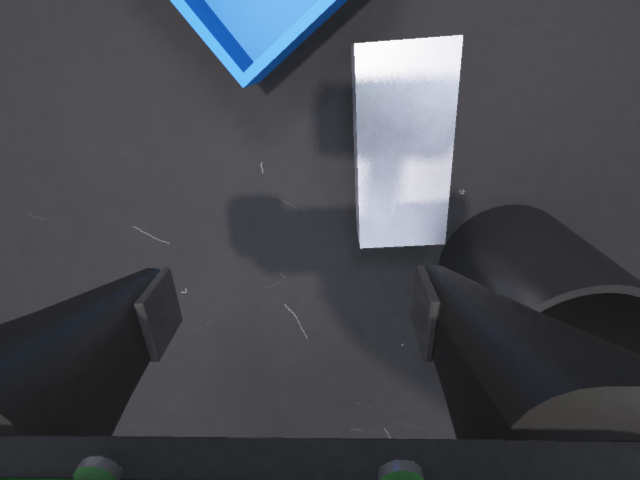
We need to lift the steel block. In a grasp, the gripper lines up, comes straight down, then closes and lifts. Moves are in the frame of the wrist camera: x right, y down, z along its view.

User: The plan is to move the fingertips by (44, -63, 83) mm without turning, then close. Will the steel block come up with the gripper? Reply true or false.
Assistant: true

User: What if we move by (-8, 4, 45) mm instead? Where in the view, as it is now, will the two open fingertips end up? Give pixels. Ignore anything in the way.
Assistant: (202, 286) and (359, 284)

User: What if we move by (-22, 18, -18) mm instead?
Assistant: (30, 401) and (321, 403)

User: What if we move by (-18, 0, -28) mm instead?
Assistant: (6, 318) and (345, 317)

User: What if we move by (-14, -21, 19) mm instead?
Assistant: (153, 212) and (347, 209)

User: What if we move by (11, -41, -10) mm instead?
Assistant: (211, 111) and (477, 105)

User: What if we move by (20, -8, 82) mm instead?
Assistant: (288, 250) and (412, 249)

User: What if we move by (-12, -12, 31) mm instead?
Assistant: (175, 242) and (350, 240)

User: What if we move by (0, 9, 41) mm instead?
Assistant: (221, 302) and (383, 302)
